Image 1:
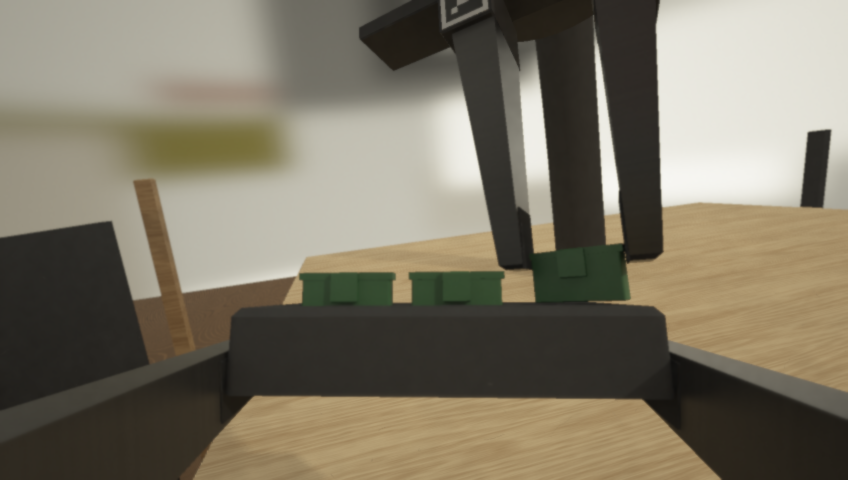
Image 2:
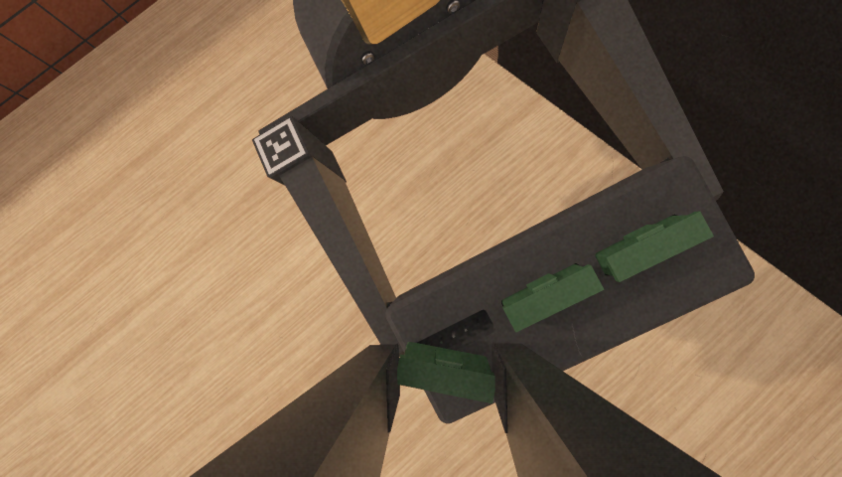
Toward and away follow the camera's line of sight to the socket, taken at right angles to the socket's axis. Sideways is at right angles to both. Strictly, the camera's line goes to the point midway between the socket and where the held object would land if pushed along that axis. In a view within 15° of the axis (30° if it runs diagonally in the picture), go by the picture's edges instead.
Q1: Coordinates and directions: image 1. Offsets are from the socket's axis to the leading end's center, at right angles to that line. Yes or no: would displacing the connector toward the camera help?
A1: Yes

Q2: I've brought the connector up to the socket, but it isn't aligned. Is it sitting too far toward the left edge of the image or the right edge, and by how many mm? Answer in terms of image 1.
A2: The right edge, 3.3 mm

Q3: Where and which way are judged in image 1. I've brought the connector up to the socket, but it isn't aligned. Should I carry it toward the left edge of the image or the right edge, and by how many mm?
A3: The left edge, 3.3 mm

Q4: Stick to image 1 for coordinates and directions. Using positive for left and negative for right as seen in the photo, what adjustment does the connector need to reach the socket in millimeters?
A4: +3.3 mm

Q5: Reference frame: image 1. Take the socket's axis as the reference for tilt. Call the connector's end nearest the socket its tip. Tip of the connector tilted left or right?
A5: Right

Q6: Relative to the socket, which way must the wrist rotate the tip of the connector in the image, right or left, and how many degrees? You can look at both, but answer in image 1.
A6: Left, 2 degrees
